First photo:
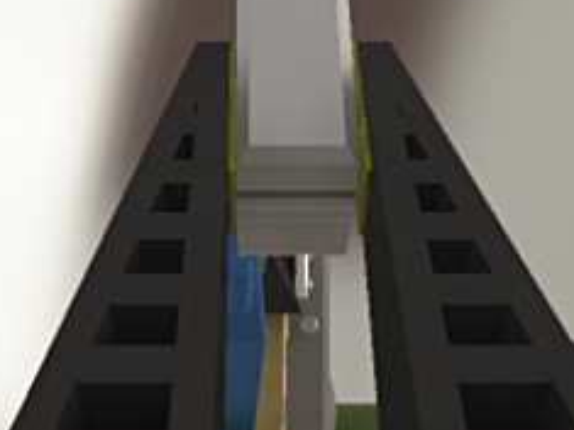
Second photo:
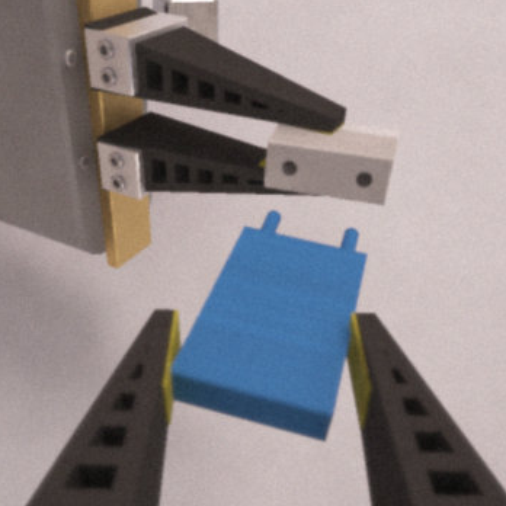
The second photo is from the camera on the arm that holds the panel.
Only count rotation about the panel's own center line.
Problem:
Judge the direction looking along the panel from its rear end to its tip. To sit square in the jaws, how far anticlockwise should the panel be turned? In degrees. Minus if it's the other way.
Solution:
5
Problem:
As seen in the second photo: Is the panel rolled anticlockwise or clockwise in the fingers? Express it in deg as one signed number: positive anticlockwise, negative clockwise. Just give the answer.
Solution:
-5
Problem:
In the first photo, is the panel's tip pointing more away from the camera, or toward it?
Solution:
toward
